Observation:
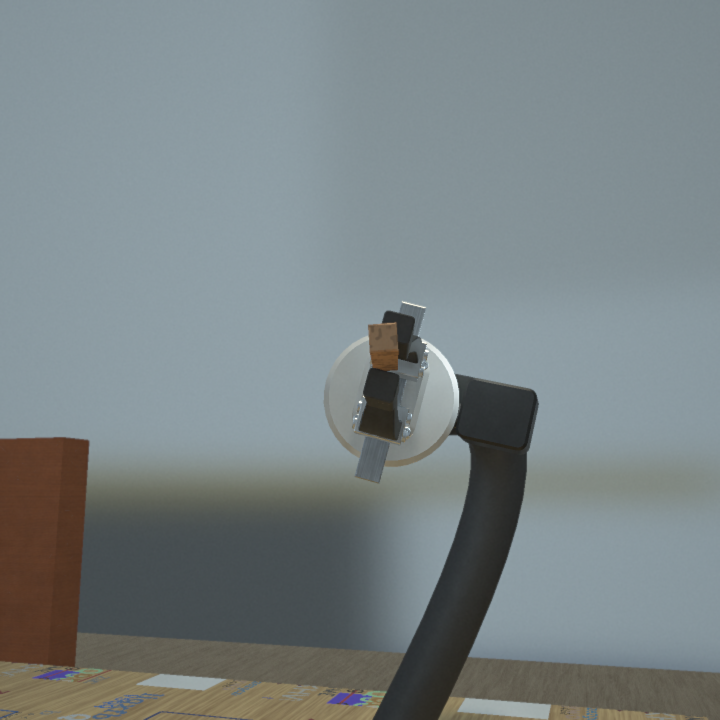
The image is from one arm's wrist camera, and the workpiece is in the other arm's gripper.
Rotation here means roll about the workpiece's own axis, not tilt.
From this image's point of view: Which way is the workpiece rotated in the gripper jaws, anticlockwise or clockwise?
Anticlockwise
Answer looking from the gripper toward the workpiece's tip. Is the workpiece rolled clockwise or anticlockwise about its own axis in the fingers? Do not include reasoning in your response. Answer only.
Clockwise
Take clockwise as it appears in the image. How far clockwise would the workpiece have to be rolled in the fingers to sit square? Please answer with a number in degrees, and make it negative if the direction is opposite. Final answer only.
19
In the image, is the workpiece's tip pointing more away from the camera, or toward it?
Toward
